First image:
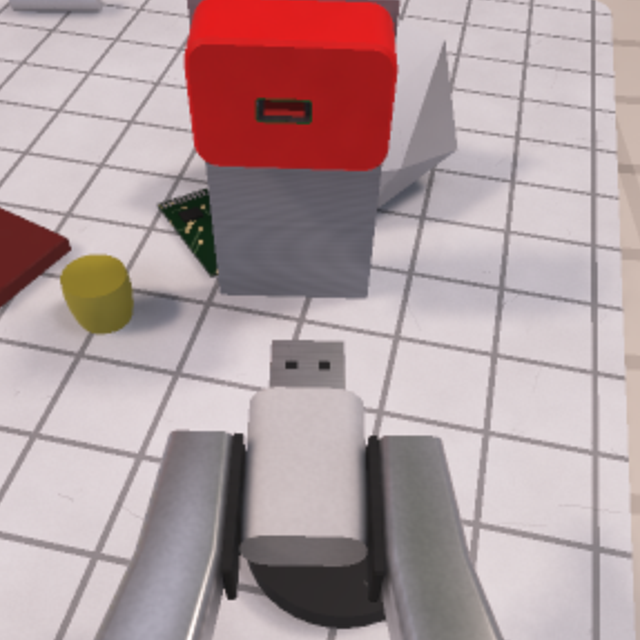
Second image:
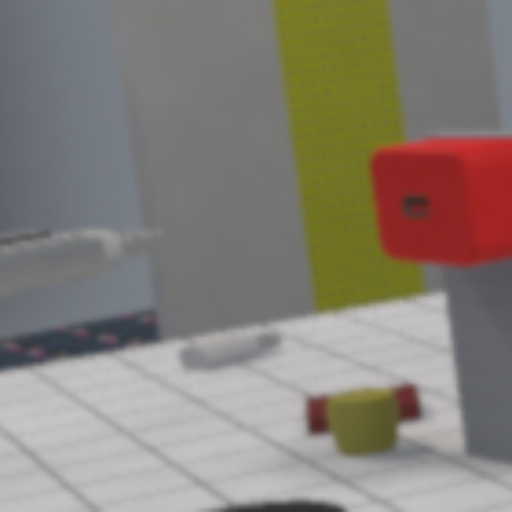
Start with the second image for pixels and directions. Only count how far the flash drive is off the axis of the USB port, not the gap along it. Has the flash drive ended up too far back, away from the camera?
No
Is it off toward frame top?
Yes
